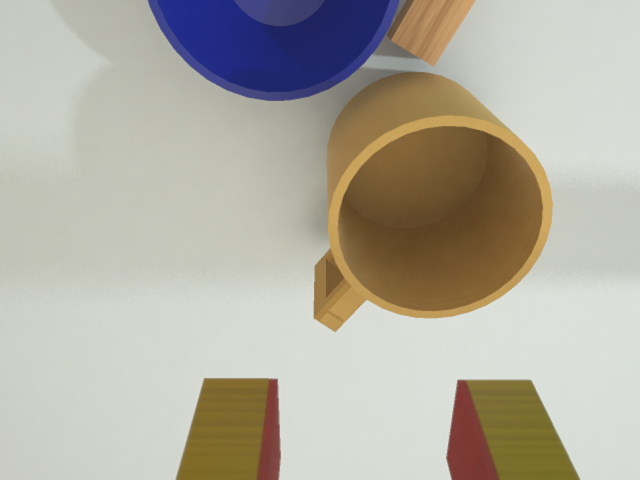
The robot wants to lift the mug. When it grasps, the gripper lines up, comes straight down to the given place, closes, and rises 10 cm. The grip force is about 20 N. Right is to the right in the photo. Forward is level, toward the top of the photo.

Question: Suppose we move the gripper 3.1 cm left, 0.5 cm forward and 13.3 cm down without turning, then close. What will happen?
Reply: A finger hits the mug on the way in.
